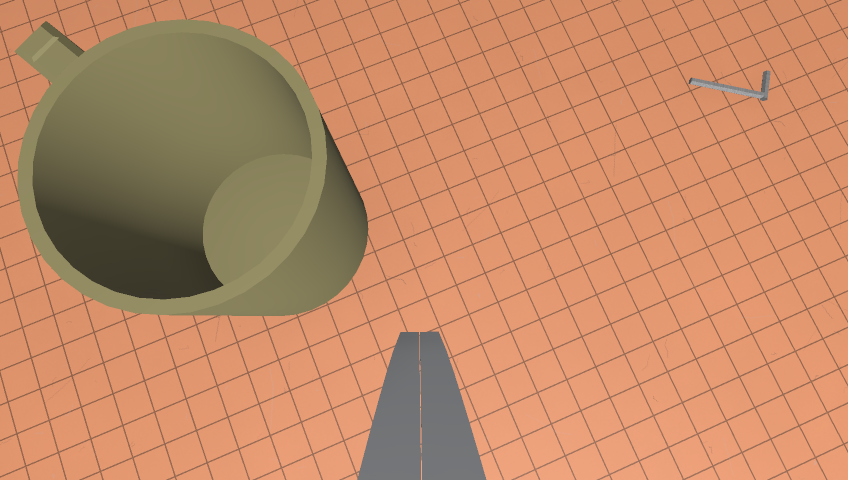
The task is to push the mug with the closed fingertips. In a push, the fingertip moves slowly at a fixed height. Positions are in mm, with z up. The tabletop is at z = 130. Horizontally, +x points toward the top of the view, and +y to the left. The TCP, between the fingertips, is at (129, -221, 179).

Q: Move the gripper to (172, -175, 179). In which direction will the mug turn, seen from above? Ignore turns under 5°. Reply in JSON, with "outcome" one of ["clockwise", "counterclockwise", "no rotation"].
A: {"outcome": "counterclockwise"}

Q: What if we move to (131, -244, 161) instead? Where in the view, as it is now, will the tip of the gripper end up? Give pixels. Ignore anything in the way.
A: (485, 331)

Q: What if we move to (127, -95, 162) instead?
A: (58, 344)
